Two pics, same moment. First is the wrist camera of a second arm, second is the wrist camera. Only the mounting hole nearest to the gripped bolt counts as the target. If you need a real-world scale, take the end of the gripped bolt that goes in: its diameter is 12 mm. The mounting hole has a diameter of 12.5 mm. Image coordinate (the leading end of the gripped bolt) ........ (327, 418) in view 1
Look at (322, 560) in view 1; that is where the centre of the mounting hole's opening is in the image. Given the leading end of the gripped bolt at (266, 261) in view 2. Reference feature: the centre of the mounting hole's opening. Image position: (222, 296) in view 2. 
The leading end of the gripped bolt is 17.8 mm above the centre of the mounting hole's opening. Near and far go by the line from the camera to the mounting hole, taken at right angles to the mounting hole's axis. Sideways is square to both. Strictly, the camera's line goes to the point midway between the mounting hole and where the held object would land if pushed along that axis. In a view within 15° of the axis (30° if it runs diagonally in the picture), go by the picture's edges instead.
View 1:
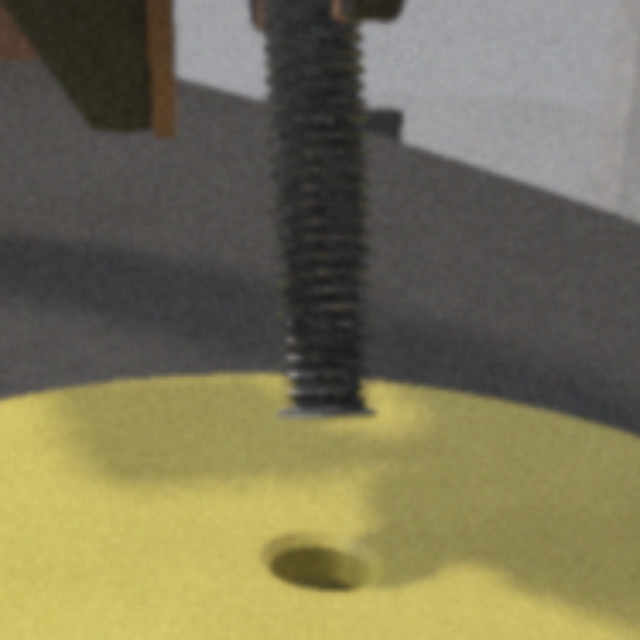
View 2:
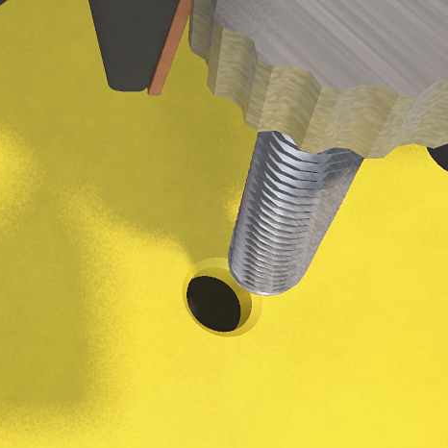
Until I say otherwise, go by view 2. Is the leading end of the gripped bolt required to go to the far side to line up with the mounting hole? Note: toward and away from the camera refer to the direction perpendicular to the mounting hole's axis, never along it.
yes
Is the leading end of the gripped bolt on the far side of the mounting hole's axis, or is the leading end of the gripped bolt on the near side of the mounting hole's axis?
near side
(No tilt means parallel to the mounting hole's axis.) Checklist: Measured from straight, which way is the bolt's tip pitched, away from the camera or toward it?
The tip is pitched 17° away from the camera.
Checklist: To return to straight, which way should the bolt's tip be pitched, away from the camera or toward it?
The tip should be pitched 17° toward the camera.
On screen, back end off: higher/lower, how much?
Higher, 12°
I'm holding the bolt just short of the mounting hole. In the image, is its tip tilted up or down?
Down
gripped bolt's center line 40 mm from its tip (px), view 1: (314, 72)
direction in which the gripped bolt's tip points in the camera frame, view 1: [0.03, 0.99, 0.15]
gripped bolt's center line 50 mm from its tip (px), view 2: (342, 59)
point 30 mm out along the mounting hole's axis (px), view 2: (316, 223)
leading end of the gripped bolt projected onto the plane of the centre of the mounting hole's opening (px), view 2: (216, 300)
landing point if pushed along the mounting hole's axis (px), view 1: (312, 556)
